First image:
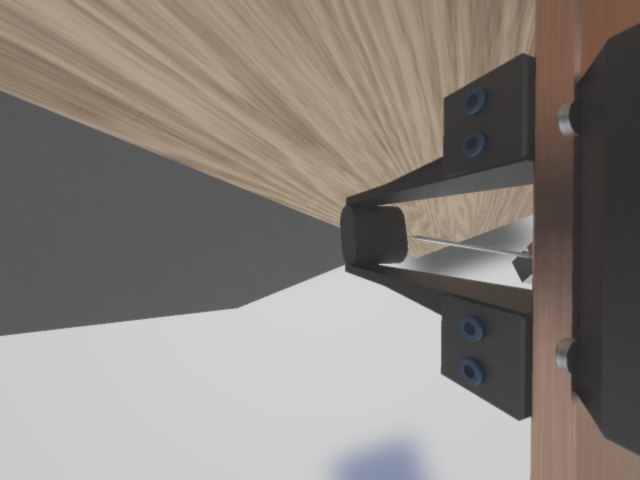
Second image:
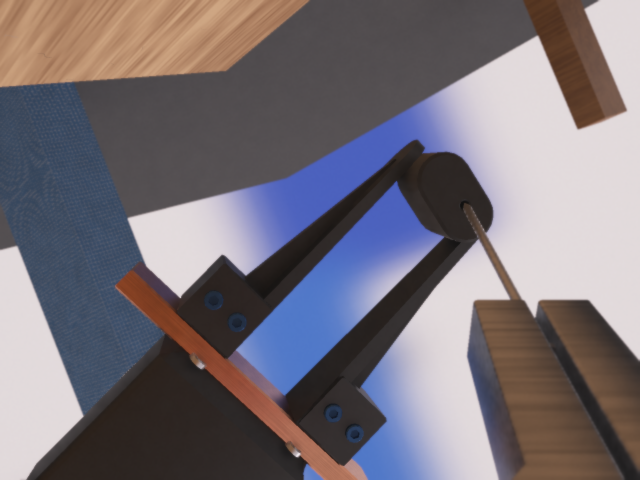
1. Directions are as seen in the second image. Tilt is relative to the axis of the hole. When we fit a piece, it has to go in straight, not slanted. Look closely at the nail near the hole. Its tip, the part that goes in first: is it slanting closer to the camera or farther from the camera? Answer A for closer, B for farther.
B
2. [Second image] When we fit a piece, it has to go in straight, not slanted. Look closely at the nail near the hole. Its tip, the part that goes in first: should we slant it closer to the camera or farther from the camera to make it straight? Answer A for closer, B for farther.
A
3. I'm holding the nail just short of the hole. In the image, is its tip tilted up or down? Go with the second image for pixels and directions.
Up
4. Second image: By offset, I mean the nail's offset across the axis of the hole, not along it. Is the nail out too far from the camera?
No
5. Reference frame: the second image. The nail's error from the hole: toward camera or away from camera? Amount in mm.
Toward camera, 2.3 mm.
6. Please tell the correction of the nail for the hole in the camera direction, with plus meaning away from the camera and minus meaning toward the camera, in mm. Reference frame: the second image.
+2.3 mm
